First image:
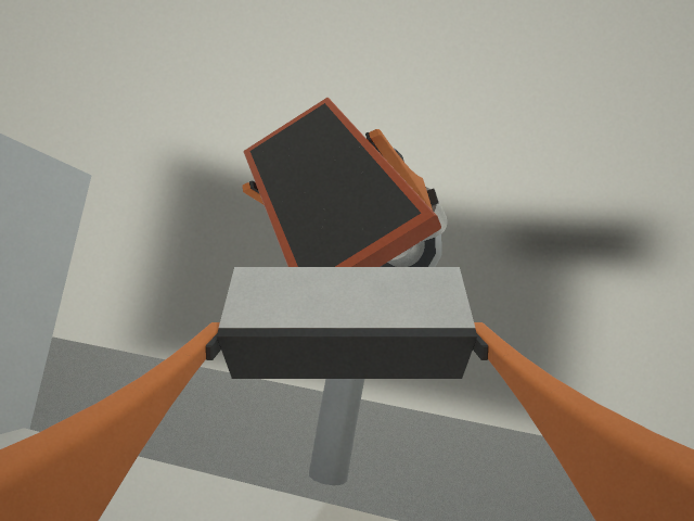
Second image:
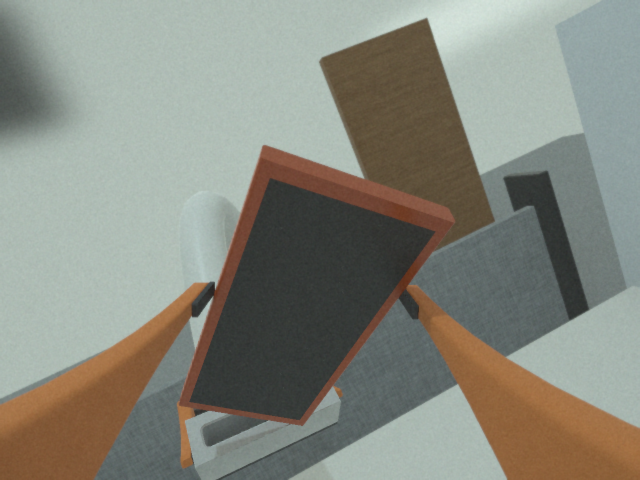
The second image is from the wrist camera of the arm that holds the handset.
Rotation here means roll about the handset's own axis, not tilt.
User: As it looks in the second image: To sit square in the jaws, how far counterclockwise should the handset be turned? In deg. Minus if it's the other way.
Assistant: -1
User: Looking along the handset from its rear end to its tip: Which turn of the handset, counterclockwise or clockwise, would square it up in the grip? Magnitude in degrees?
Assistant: Clockwise, 1°
